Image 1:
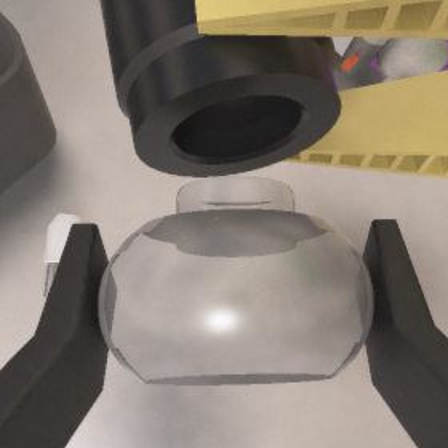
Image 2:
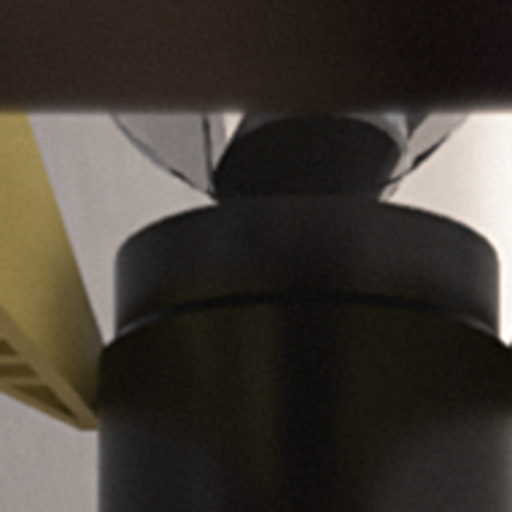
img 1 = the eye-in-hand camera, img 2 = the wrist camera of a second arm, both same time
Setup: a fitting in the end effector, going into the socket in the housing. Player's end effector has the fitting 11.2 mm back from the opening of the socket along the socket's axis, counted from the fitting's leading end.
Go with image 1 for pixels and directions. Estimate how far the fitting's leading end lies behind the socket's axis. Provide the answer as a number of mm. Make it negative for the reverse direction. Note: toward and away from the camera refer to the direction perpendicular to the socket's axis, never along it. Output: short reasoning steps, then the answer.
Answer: Image 1: tip at [235, 192], socket at [239, 133]
Image 2: tip at [308, 177], socket at [307, 273]
Let g be the gap along the axis, d the offset away from image 1's camera, and s the offset to the right in image 1
s ≈ -3.0 mm
In image 1 it looks 9.9 mm out along the axis: 0.9 g + 0.43 d + 0.01 s = 9.9
In image 2 it looks 0.1 mm across the axis (right is positive): -1.0 d + 0.08 s = 0.1
Solving: g = 11.2 mm, d = -0.3 mm
So: -0.3
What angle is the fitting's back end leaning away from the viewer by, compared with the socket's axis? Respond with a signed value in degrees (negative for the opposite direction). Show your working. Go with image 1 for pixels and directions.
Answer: If it were straight, the fitting would be seen about 70° from end-on
It's seen about 75° from end-on
Its back end leans 75 - 70 = 5° away from the viewer, so its tip points toward the viewer
So: 5
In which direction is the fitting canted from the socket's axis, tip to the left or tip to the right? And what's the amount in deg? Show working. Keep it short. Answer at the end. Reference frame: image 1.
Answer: Tip at [235, 192]
30 mm back along its center line: [238, 361]
If it were straight, that would be at [271, 357]
The difference has a component of 34.3 px to the left
At about 5.89 px/mm, that's 34.3 / 5.89 = 5.8 mm
Its back end leans asin(5.8 / 30) = 11° that way, so its tip points to the right
So: right, 11°
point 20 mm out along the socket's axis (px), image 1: [262, 235]
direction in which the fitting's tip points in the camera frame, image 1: [-0.02, -0.99, 0.16]
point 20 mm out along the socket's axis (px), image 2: [307, 79]
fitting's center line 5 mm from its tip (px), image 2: [304, 135]
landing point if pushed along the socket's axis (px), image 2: [308, 283]
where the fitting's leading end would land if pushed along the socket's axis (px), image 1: [223, 136]
